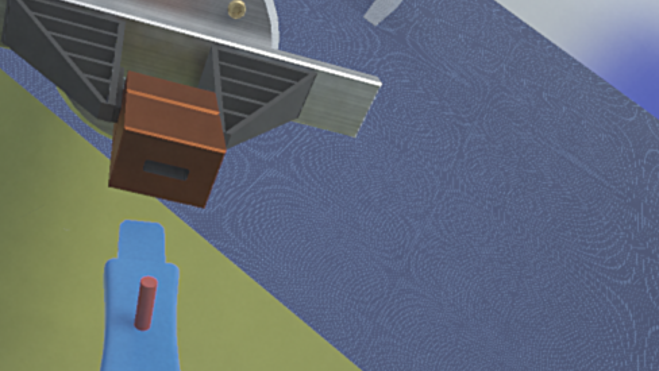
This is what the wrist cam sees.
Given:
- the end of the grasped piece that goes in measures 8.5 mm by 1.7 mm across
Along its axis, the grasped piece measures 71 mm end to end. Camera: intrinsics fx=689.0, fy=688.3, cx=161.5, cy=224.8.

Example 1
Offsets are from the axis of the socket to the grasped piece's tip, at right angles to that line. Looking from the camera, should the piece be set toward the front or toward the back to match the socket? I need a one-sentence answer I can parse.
It should be set toward the front.
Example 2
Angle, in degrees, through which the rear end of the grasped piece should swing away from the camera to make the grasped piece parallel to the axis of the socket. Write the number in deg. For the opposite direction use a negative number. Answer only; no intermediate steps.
0
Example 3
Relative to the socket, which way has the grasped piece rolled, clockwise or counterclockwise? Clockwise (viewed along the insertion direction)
counterclockwise
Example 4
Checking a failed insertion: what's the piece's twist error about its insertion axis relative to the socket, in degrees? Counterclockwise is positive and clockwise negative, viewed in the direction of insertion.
8°
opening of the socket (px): (166, 170)
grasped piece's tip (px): (141, 224)
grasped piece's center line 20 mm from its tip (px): (140, 291)
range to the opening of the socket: 14.5 cm
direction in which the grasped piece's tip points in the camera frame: [-0.02, -0.57, 0.82]
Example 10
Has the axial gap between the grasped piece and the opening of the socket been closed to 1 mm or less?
no
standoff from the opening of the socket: 15.5 mm
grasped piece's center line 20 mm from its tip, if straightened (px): (140, 291)
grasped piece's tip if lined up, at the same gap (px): (167, 211)
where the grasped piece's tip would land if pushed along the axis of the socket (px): (142, 182)
